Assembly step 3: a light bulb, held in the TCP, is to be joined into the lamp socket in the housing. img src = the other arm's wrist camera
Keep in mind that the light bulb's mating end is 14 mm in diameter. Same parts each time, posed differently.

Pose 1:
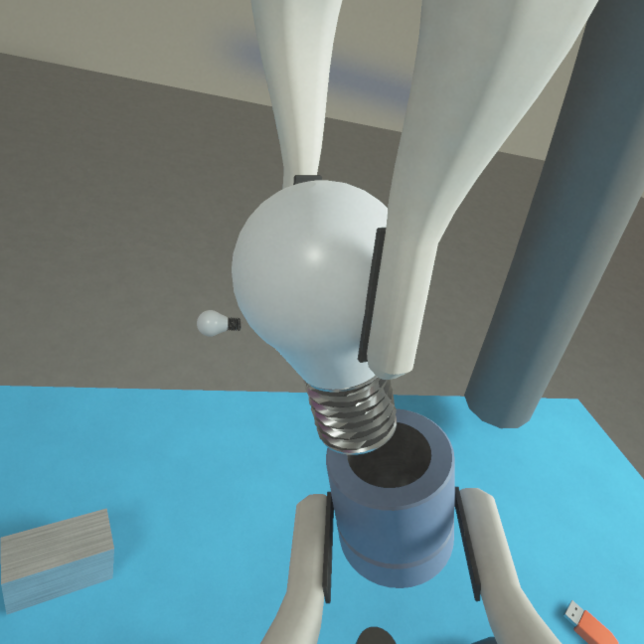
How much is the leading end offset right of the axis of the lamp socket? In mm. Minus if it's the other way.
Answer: -5

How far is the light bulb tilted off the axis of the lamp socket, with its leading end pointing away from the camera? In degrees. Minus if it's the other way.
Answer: -3

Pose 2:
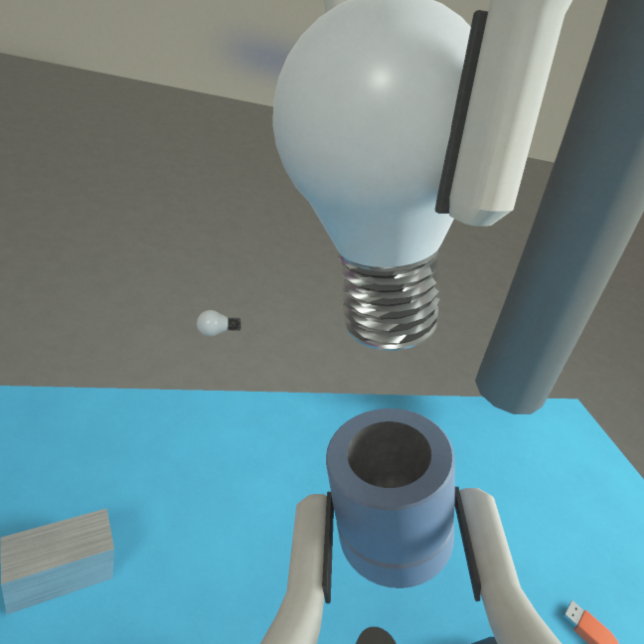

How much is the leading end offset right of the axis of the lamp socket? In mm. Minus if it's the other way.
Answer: +2

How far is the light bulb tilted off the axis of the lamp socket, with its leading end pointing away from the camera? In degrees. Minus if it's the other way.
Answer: +3

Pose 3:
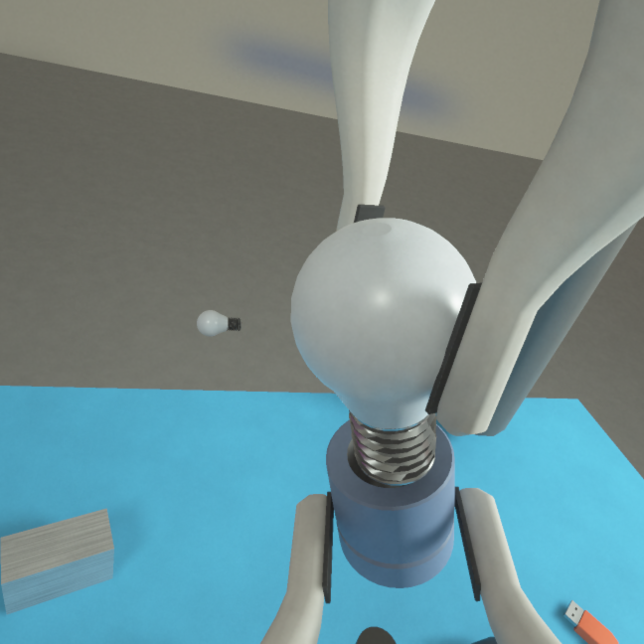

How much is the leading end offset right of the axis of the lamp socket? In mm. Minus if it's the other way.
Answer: +1

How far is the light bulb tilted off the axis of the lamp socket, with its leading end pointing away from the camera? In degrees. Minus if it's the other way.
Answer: +3

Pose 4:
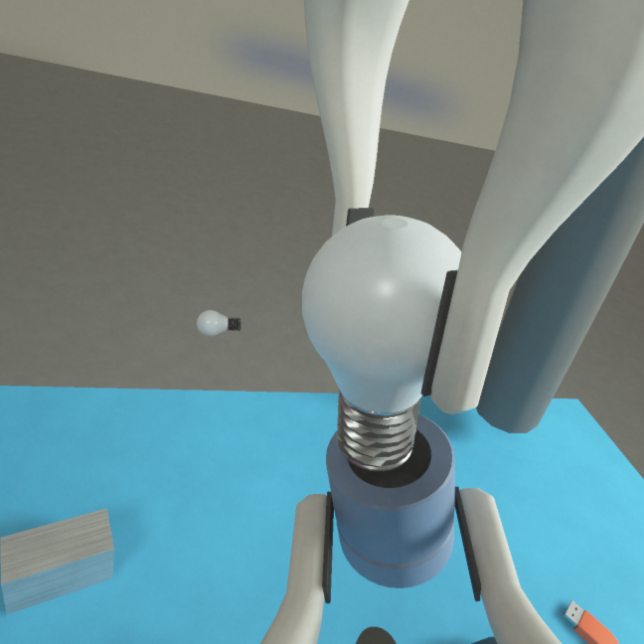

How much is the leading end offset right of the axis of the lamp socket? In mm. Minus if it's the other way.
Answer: -2

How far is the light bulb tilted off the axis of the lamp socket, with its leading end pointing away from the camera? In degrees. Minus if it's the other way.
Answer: 0

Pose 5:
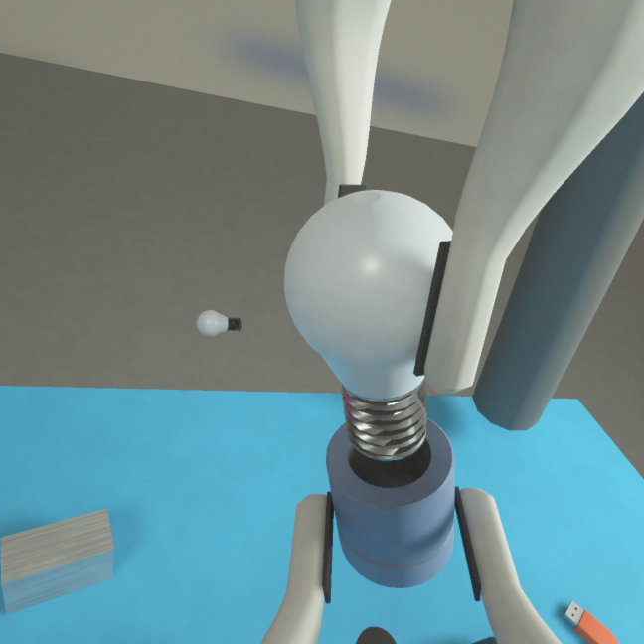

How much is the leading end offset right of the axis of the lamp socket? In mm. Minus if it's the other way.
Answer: 0

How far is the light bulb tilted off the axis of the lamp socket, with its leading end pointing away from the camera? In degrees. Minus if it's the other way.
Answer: 0

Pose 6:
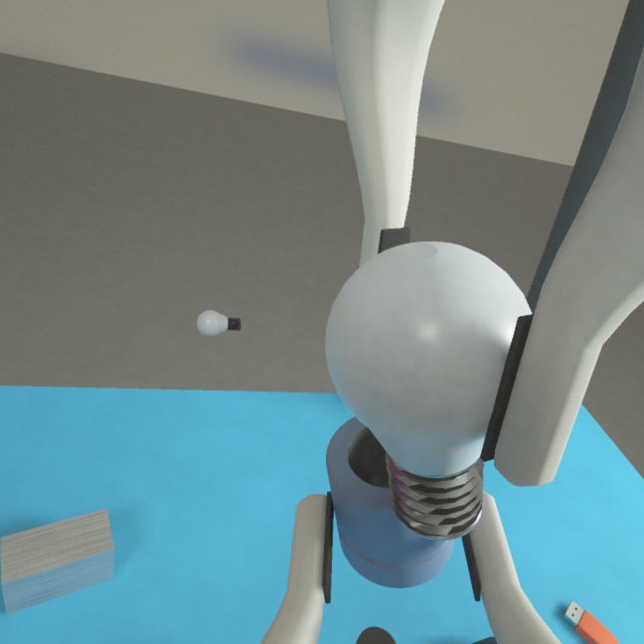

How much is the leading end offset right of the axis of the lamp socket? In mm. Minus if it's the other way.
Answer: +7

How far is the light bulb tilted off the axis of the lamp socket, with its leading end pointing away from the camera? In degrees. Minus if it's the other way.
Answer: -2

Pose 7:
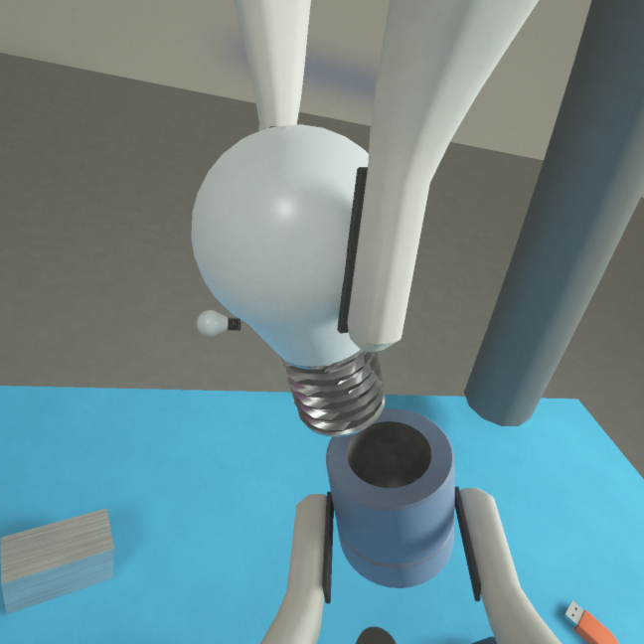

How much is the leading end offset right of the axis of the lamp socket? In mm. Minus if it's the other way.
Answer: -7

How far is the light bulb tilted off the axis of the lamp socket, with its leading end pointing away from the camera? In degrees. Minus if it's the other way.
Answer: +1

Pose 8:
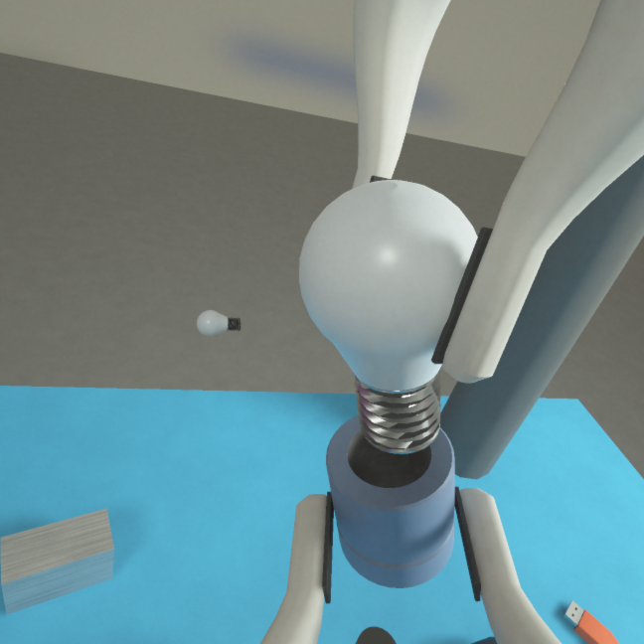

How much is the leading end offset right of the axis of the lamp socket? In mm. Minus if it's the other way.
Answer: +2

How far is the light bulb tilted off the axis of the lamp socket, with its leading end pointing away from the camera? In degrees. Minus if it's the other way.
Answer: 0
